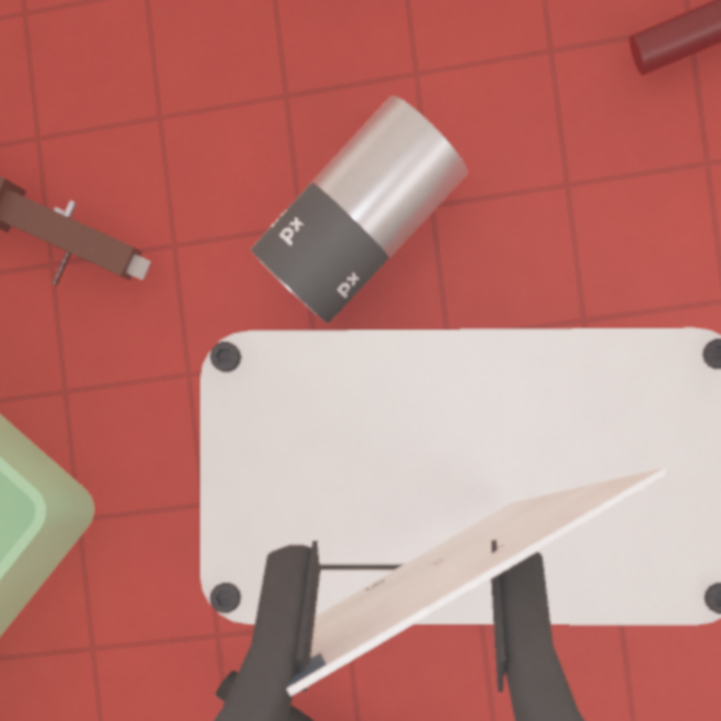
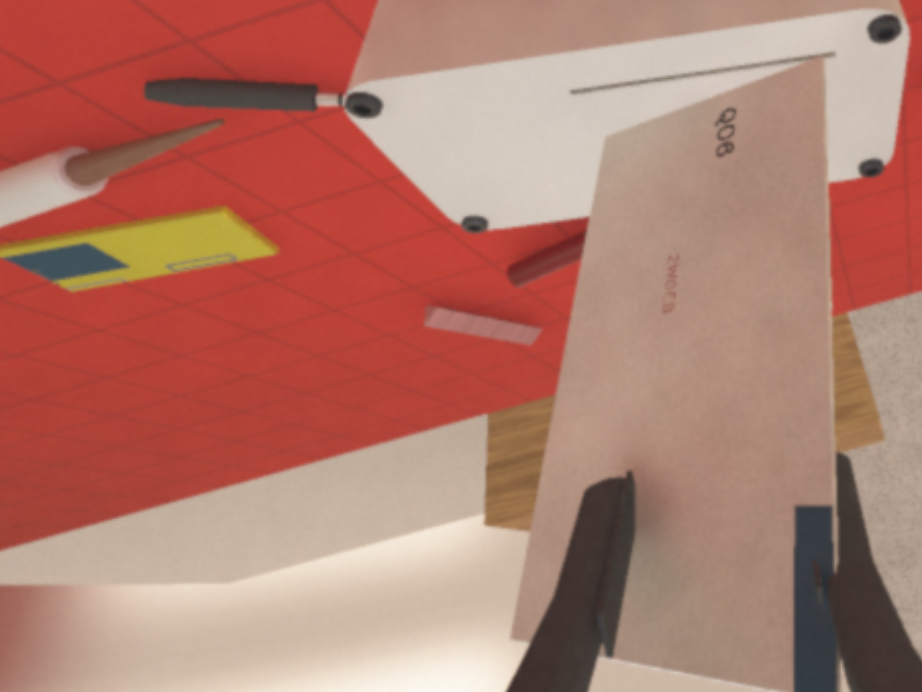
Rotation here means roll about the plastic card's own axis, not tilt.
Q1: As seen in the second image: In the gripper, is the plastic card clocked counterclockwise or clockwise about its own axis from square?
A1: Counterclockwise
